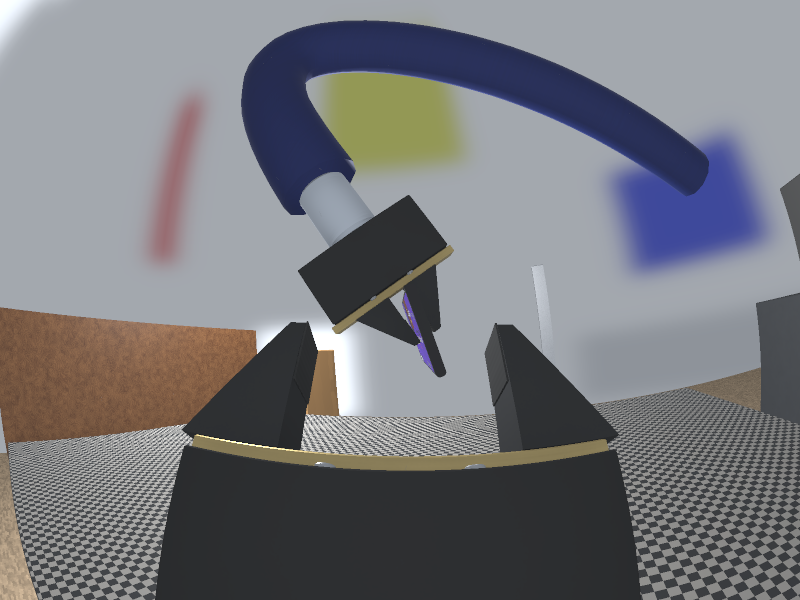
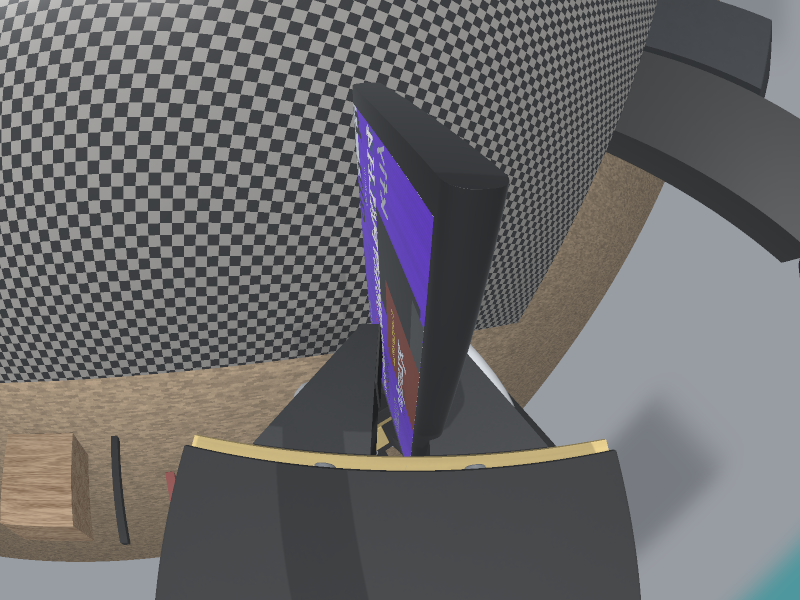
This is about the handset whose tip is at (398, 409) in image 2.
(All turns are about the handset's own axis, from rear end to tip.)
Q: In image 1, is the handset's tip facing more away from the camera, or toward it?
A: Toward

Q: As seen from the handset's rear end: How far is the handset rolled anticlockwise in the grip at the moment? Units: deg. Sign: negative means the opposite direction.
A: +16

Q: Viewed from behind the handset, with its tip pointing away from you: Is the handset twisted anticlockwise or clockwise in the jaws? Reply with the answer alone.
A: Anticlockwise

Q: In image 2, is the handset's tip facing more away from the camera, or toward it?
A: Away

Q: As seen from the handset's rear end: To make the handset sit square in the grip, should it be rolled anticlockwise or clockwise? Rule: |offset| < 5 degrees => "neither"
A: Clockwise

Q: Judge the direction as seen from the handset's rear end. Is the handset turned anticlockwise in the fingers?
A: Yes
